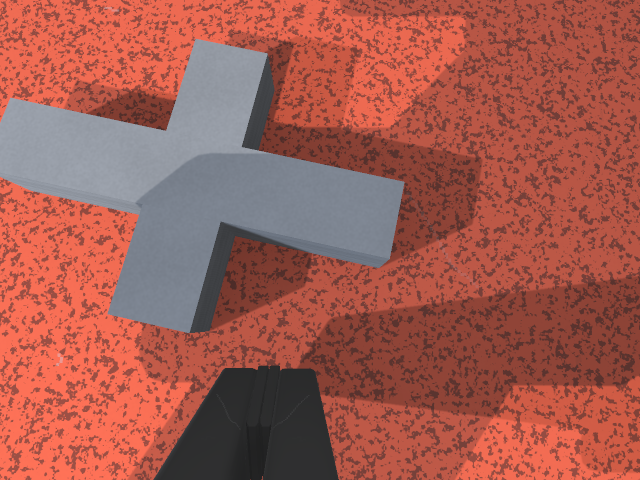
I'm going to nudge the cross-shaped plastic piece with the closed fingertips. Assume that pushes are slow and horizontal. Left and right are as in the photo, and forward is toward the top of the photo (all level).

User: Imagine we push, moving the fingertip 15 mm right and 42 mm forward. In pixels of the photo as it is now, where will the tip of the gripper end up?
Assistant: (341, 200)

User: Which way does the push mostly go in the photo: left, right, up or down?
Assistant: up

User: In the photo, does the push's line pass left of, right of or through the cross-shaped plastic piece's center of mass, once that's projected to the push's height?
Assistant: Right of it

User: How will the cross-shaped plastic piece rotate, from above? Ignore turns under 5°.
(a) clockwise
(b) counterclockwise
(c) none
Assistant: b
